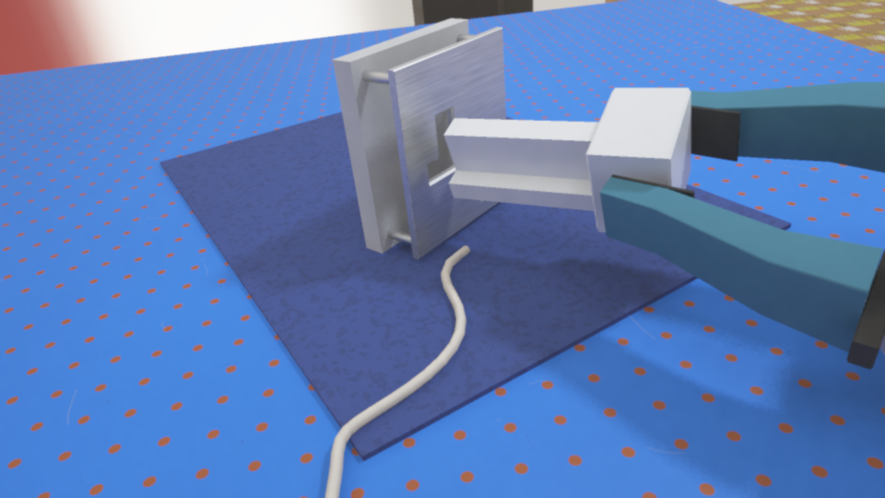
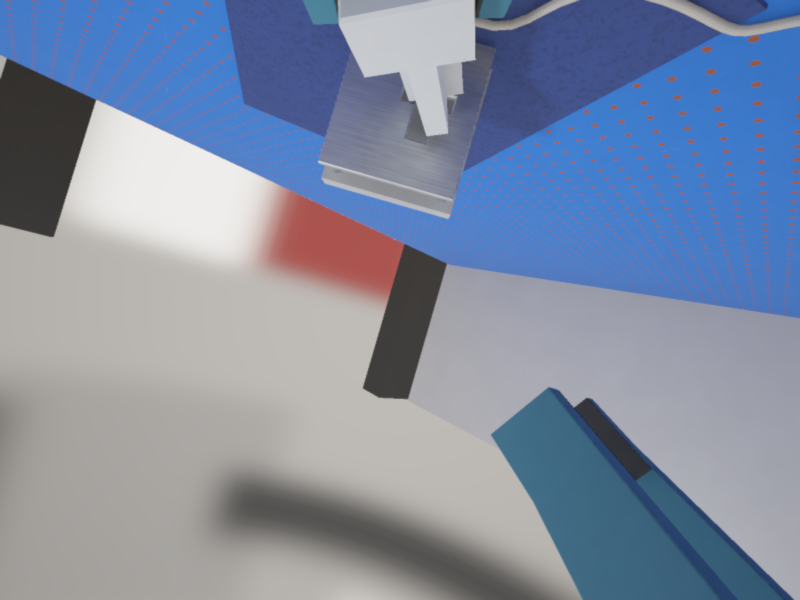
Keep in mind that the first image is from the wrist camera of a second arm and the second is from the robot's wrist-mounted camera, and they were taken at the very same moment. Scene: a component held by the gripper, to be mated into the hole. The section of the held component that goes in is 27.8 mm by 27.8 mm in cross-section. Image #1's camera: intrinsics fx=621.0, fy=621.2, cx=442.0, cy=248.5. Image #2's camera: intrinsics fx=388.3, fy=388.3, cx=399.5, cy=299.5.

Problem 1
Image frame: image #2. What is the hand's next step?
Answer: Swing the component's rear end 11° right, pivoting on its tip. Roll it 18° clockwise, as seen from its rear end. Move the component 6 mm left and 1 mm to the far side. Then guide it straight in.
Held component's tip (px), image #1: (457, 152)
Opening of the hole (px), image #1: (447, 143)
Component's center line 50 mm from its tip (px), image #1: (569, 158)
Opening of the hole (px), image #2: (423, 115)
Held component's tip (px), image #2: (436, 108)
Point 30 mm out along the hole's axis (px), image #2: (426, 83)
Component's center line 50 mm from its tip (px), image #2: (422, 42)
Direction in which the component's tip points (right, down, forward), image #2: [0.20, 0.02, 0.98]
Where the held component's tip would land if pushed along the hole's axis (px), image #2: (434, 118)
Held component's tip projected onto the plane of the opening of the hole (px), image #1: (438, 148)
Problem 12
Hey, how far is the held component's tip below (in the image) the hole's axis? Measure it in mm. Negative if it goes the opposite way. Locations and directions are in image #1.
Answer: 3
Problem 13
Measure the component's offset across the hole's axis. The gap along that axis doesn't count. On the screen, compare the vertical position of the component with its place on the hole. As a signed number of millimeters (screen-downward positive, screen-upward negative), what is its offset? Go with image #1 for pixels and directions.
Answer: +3 mm
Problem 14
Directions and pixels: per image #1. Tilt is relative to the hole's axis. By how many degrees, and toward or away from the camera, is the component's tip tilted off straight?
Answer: 8 degrees, toward the camera.
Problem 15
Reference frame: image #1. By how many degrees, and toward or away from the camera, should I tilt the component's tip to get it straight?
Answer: 8 degrees, away from the camera.
